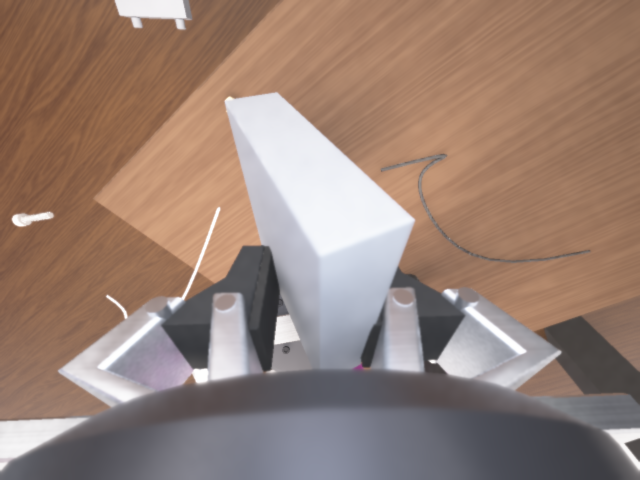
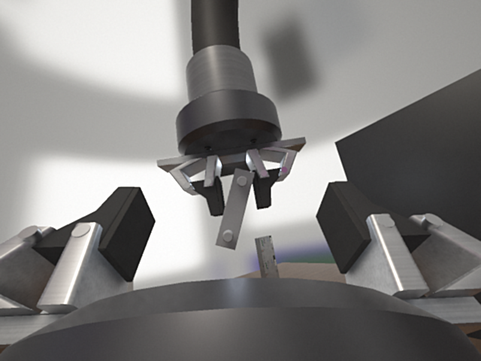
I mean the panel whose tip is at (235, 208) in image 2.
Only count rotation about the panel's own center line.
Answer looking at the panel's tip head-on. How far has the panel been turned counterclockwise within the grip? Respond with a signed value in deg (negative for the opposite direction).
-24

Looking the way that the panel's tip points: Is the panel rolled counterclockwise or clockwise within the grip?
counterclockwise

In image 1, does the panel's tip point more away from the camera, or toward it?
away

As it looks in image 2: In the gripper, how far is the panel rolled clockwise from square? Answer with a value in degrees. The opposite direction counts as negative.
+24

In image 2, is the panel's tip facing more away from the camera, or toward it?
toward
